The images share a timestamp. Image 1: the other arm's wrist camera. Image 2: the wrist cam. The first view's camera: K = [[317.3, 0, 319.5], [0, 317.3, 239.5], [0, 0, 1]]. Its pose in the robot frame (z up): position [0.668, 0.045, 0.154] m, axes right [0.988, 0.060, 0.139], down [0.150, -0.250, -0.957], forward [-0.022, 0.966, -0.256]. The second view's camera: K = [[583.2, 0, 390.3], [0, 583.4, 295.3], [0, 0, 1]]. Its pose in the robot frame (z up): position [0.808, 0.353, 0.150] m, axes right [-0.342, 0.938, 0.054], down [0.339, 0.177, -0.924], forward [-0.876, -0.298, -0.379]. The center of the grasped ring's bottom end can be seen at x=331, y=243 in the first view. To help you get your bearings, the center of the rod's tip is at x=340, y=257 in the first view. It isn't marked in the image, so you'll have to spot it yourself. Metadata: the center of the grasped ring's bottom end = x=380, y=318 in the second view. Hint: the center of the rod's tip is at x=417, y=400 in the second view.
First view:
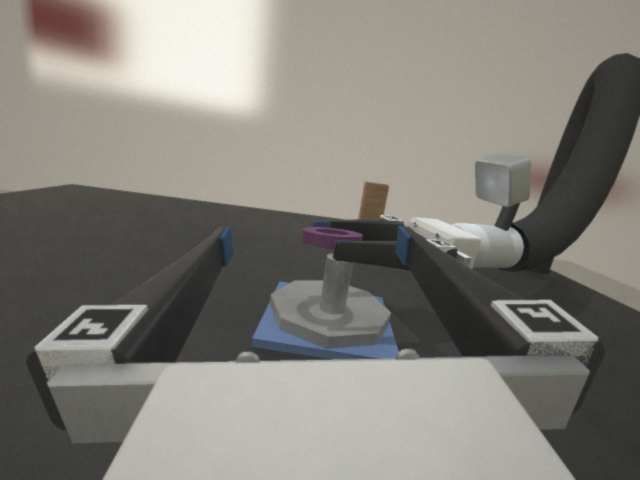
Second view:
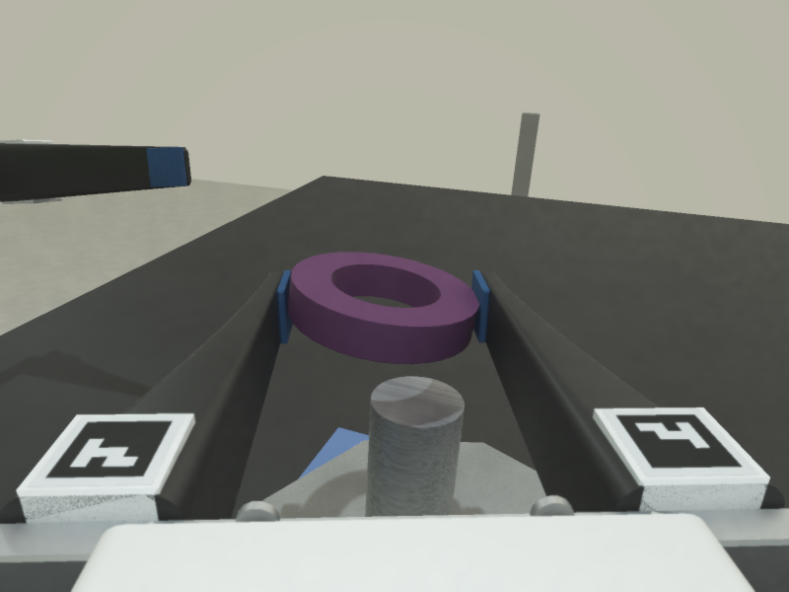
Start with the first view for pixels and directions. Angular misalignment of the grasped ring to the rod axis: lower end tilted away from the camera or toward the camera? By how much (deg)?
6° toward
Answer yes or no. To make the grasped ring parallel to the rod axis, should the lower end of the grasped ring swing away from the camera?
Yes
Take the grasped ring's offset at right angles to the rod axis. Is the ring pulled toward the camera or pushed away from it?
pulled
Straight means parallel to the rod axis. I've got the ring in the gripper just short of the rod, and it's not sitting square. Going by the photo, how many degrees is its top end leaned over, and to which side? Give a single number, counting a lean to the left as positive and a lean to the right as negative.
3°
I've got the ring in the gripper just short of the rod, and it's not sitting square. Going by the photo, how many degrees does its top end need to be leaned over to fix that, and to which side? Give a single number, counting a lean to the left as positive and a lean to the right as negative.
-3°
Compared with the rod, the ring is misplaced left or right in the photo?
Left
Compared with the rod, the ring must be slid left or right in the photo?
Right
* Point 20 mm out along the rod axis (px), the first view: x=343, y=236
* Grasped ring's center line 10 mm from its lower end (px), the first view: x=332, y=231
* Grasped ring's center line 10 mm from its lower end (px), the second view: x=386, y=284
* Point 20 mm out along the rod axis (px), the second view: x=423, y=331
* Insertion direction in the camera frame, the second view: [-0.05, 0.92, 0.38]
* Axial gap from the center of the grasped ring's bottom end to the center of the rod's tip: 16 mm
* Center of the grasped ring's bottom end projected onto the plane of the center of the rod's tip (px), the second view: x=377, y=369
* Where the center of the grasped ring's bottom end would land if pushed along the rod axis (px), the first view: x=328, y=261
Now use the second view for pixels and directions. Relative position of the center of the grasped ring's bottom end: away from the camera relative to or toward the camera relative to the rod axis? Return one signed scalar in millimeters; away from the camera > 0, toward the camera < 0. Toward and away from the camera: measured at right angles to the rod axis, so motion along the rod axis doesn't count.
15
